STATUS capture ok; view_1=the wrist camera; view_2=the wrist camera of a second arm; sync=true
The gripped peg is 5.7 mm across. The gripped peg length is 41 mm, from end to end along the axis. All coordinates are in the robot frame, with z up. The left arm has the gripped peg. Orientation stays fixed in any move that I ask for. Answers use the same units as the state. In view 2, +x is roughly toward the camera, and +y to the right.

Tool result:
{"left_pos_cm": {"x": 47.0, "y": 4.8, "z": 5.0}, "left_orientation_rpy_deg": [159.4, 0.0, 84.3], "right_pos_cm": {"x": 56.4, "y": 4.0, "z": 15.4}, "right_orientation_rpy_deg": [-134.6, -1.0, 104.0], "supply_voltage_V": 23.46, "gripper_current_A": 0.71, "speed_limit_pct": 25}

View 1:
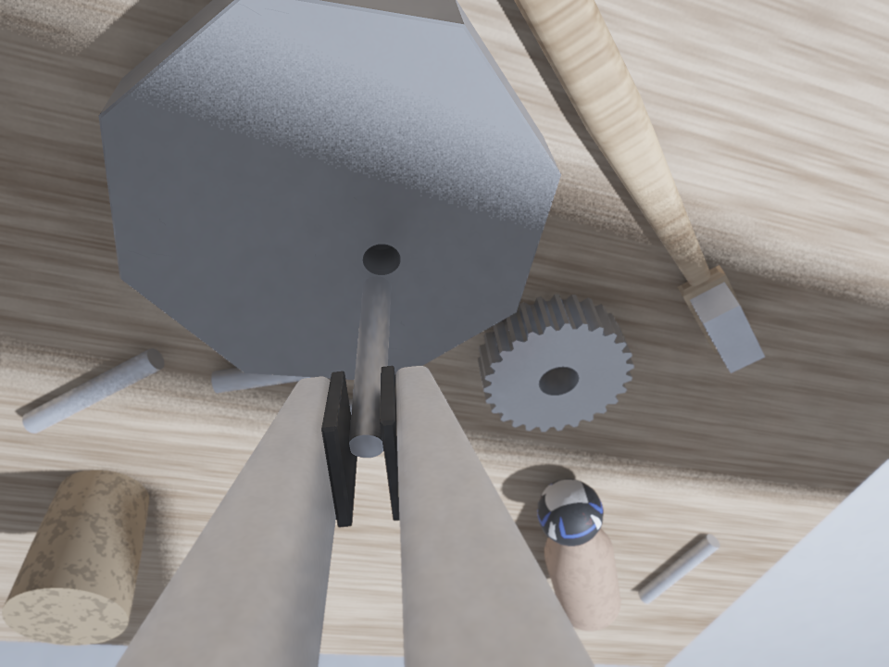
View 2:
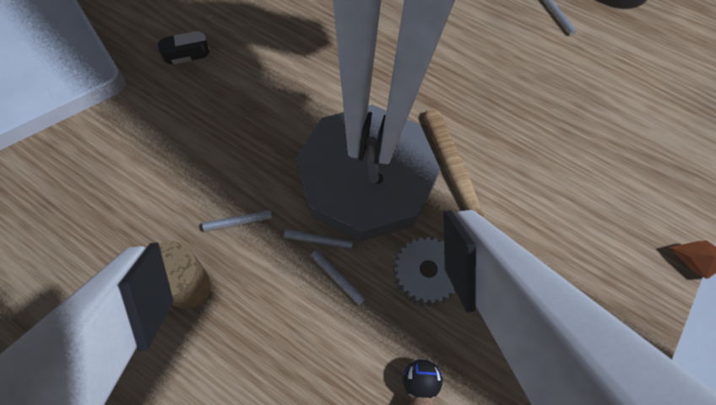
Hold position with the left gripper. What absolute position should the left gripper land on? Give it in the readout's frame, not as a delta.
{"x": 47.0, "y": 4.8, "z": 5.0}
